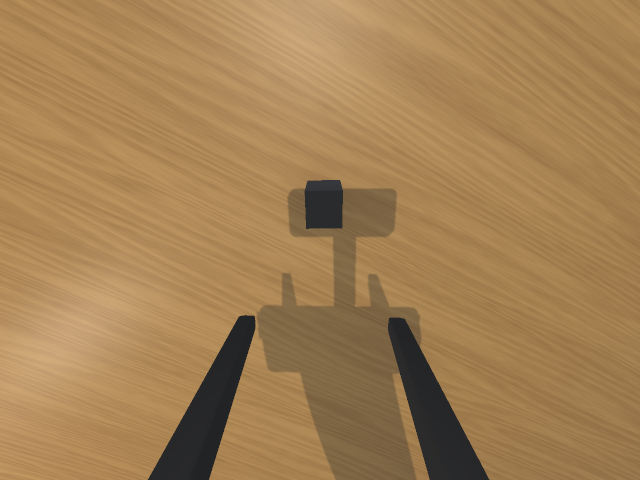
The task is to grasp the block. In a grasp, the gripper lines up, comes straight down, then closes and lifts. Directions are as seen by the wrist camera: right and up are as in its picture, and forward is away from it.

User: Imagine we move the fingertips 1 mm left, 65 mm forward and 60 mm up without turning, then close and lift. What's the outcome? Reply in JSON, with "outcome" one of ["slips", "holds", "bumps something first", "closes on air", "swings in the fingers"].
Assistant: {"outcome": "holds"}
